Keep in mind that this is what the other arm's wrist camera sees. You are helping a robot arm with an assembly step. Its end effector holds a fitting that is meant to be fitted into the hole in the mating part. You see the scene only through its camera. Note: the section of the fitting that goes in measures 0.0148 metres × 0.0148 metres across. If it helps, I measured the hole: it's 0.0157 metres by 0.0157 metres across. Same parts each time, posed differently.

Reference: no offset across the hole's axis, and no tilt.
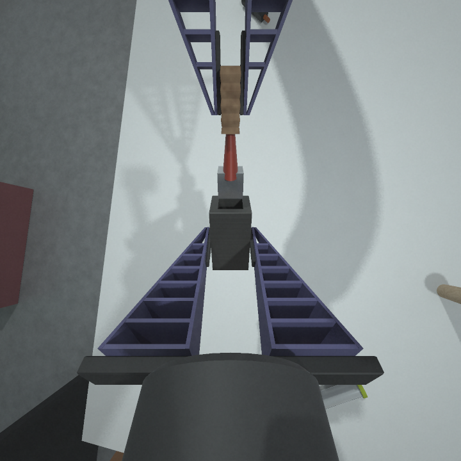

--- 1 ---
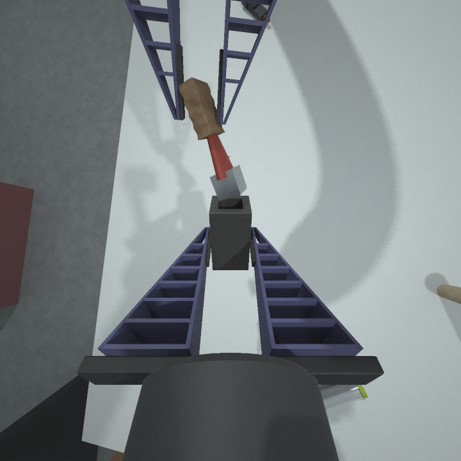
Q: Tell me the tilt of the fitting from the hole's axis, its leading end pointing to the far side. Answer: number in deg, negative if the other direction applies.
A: -12

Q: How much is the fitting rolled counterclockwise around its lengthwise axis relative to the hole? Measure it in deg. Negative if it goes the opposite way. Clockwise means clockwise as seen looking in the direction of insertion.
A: -18

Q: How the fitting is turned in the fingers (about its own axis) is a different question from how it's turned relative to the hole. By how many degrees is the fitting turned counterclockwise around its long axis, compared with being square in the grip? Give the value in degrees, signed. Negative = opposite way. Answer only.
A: -22
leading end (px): (233, 194)
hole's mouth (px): (230, 203)
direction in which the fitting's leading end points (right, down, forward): [0.34, 0.88, 0.33]
